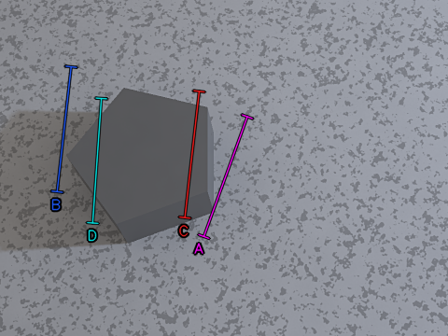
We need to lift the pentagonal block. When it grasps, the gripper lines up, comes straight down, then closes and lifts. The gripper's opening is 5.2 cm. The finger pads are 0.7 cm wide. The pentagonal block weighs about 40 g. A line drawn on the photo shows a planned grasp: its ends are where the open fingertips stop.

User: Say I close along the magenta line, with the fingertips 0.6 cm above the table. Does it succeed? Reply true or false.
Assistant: false
